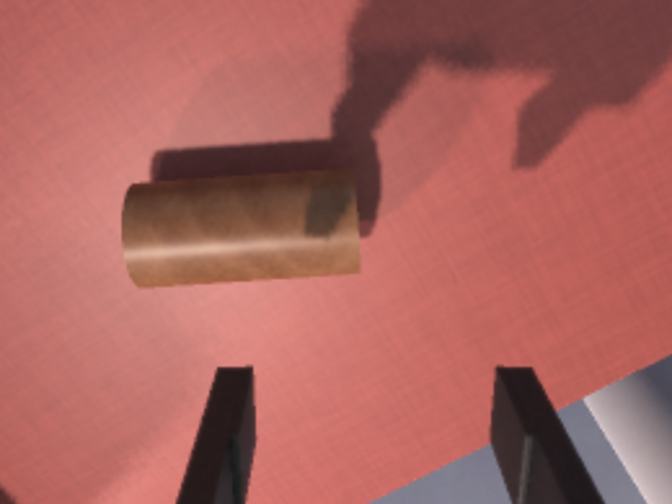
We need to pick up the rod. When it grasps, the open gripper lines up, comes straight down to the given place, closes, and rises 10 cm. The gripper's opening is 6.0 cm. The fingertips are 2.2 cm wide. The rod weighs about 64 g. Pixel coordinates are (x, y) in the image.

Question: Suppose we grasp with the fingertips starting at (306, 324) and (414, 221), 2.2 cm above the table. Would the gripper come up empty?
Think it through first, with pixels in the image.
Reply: Way in: clear.
The fingers overlap it by 1.7 cm from their tips.
They meet a corner or a slope.
That's too steep for friction to hold.
Answer: Yes.
